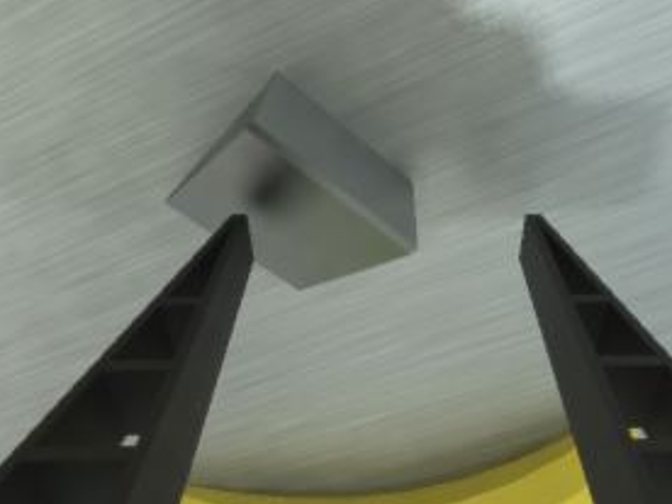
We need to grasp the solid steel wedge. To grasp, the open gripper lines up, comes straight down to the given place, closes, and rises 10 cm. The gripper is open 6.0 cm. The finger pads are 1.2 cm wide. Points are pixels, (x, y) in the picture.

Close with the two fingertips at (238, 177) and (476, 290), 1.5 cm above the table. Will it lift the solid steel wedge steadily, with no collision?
No
